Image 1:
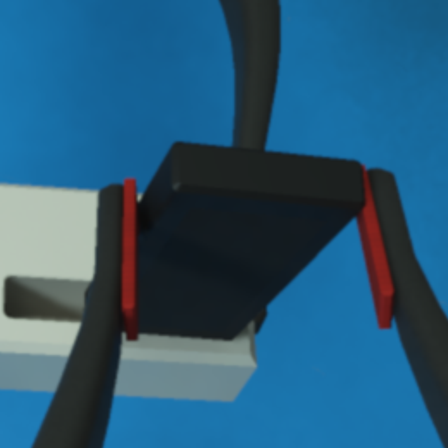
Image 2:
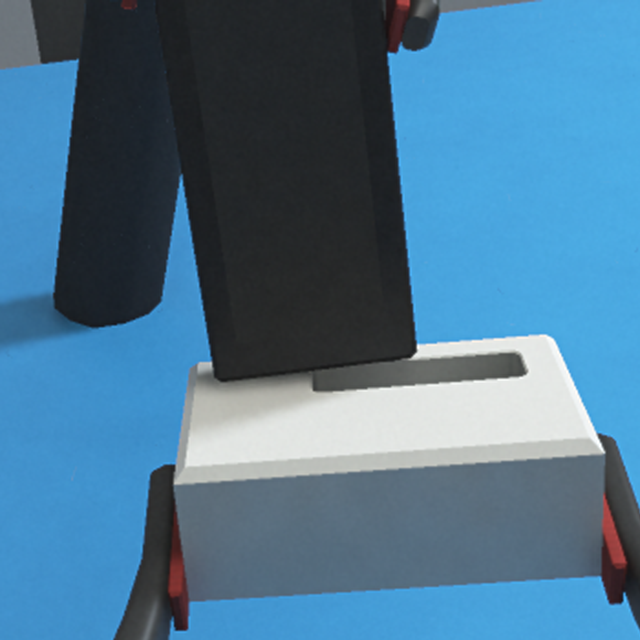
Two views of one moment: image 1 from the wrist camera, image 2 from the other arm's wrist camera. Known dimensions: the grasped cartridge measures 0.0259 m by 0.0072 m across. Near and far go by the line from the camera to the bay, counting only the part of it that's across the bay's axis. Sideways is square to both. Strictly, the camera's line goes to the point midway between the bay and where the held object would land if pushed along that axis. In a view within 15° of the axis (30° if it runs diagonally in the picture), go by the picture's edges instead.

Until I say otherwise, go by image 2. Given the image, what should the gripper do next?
Tilt the grasped cartridge's back end 3° to the right and 5° nearer to the camera, pivoting on its tip. Move the grasped cartridge 12.7 mm to the right and 2.2 mm nearer to the camera. Then guide it straight in.
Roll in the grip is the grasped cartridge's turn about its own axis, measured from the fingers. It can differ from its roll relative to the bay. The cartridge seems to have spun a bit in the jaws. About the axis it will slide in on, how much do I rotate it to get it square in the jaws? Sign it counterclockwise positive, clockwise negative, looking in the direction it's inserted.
2°
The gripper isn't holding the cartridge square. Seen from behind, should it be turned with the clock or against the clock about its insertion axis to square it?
It should be turned against the clock.
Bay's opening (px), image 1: [83, 300]
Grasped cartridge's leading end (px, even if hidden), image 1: [158, 316]
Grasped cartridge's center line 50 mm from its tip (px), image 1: [254, 193]
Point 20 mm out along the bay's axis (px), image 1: [102, 245]
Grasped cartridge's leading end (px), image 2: [315, 363]
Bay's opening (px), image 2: [416, 370]
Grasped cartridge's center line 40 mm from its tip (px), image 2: [273, 43]
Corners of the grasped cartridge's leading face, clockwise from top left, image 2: [223, 368], [408, 344], [412, 358], [220, 382]
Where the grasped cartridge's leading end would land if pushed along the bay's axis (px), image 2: [315, 370]
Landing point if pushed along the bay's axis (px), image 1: [157, 319]
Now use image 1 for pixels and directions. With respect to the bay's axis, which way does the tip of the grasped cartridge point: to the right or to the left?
Left
